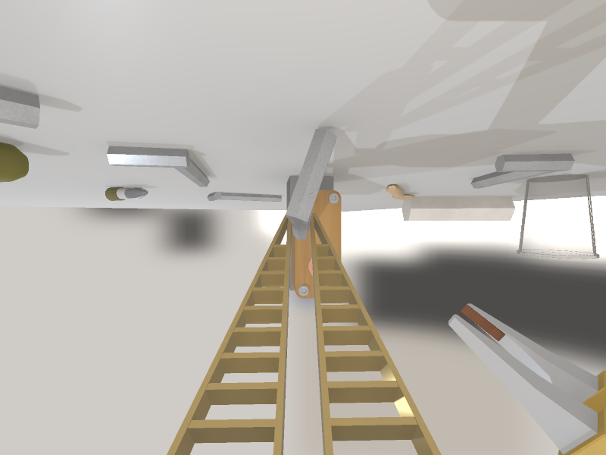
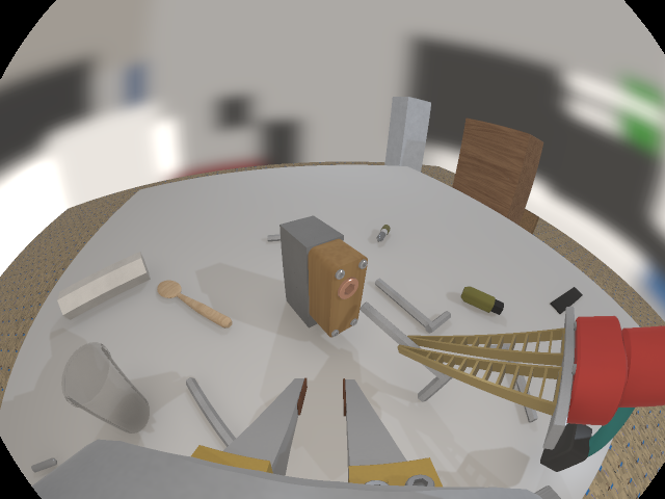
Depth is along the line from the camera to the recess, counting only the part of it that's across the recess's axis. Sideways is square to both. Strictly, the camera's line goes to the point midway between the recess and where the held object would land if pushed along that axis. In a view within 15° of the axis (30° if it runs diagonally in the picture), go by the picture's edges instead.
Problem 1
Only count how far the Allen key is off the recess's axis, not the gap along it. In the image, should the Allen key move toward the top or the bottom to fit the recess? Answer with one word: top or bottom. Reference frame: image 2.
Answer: top

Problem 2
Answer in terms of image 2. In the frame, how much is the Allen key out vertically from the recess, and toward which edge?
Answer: 2.5 mm, toward the bottom edge

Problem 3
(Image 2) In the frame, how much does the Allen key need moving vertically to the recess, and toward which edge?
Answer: 2.5 mm, toward the top edge

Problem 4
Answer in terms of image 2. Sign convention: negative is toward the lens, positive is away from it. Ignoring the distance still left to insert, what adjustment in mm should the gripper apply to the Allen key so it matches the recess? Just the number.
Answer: -25.6

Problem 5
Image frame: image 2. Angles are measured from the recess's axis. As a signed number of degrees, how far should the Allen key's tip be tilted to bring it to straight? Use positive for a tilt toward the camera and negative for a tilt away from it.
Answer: -10.8°
